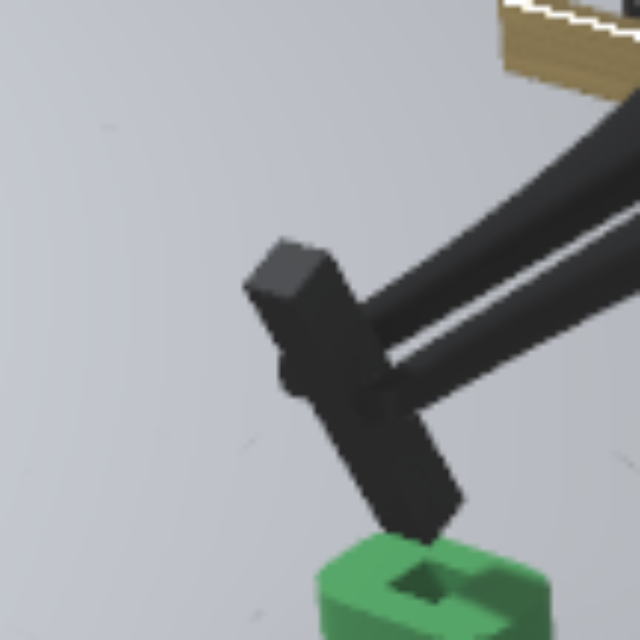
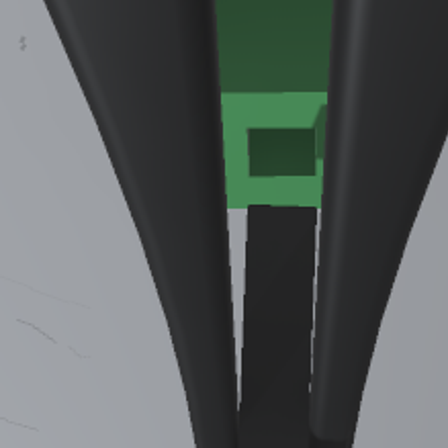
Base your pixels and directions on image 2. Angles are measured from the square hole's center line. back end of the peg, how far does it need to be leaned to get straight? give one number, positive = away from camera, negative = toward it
-23°
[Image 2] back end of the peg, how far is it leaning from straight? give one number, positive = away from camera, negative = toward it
+23°
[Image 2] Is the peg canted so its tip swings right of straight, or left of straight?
Right
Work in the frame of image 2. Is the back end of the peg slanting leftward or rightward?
It slants leftward.
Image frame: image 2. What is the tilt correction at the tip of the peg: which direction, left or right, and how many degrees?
Left, 2°
